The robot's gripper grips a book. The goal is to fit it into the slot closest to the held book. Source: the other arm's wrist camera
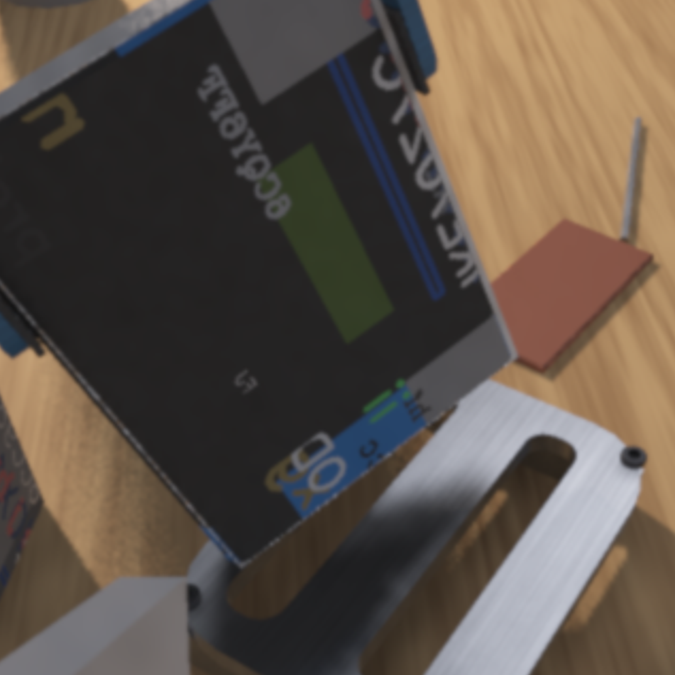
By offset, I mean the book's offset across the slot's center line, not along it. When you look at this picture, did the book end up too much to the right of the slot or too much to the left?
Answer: right

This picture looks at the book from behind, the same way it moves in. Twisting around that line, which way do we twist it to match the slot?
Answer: Counterclockwise.

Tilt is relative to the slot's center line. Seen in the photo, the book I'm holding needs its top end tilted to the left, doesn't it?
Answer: No

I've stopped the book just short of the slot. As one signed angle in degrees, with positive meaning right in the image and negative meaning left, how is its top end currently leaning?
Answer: -20°

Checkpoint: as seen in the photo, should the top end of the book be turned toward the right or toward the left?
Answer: right
